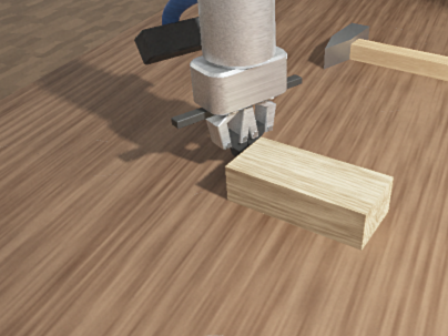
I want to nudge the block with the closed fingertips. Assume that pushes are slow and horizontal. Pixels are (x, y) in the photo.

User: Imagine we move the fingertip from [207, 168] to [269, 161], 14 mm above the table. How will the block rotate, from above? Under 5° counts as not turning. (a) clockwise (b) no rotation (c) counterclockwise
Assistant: a
